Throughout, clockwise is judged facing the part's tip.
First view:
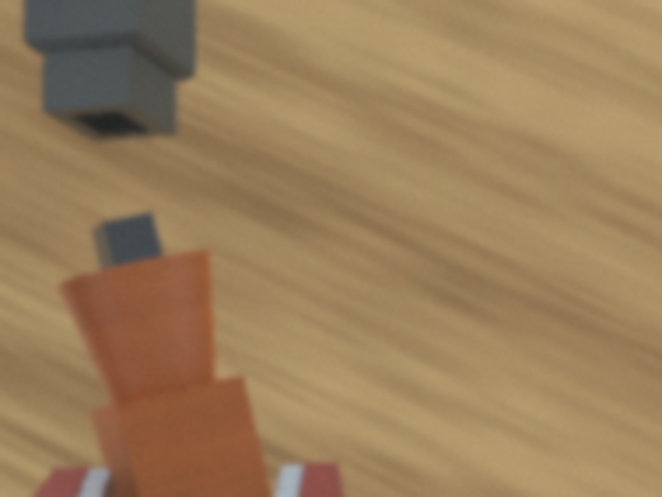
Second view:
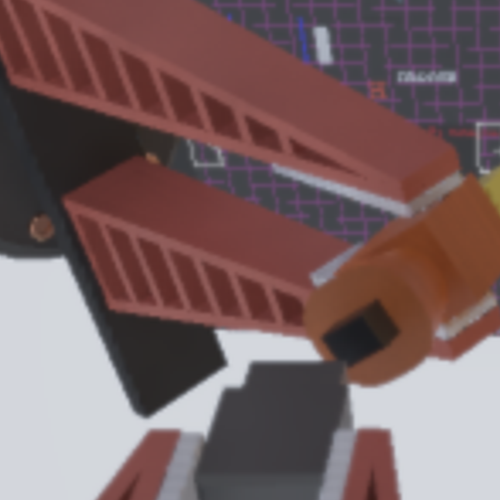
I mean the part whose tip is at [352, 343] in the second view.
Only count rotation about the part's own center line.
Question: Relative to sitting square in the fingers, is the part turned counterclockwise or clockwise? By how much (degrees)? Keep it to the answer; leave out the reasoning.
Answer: 25° counterclockwise
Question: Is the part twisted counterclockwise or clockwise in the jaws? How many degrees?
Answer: 25° counterclockwise
